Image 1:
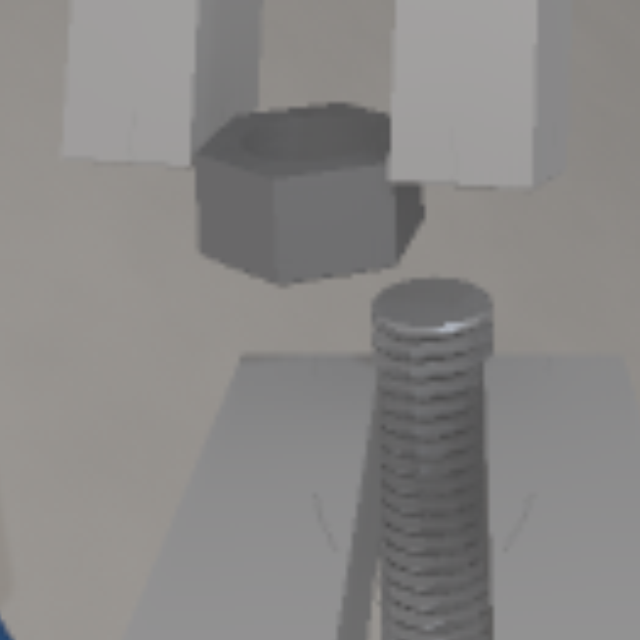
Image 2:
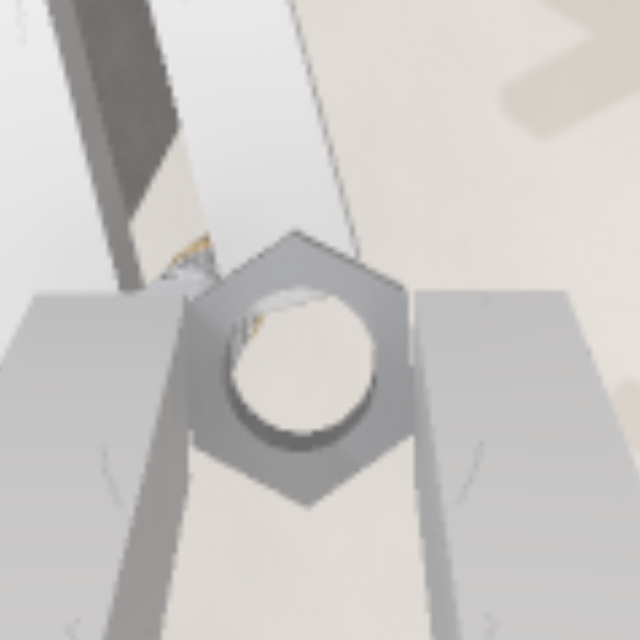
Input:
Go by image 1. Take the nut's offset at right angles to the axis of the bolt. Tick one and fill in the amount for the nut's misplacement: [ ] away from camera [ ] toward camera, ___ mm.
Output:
Away from camera, 3.8 mm
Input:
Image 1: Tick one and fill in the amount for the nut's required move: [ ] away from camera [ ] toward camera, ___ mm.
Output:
Toward camera, 3.8 mm
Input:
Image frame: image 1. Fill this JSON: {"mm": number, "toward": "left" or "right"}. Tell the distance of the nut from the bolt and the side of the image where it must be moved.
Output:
{"mm": 9.1, "toward": "right"}
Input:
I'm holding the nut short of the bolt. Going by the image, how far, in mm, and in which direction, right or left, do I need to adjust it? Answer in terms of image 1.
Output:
9.1 mm, right
